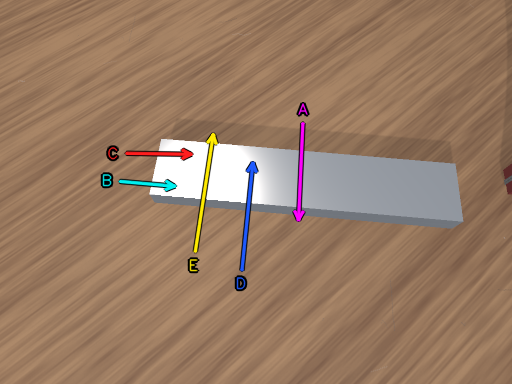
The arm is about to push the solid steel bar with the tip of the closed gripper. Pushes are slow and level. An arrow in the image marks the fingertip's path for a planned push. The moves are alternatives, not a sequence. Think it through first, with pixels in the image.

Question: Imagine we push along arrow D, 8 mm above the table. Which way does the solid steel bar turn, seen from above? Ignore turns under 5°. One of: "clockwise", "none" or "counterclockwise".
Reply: Center of mass: (304, 183)
Path: (242, 269) to (252, 163)
Looking along the push, its line passes 34 mm left of the center of mass.
Pushing on the left turns it clockwise.
Answer: clockwise

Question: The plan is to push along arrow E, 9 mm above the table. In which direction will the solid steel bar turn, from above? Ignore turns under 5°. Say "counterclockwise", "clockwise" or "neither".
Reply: Center of mass: (304, 183)
Path: (195, 251) to (213, 134)
Looking along the push, its line passes 62 mm left of the center of mass.
Pushing on the left turns it clockwise.
Answer: clockwise
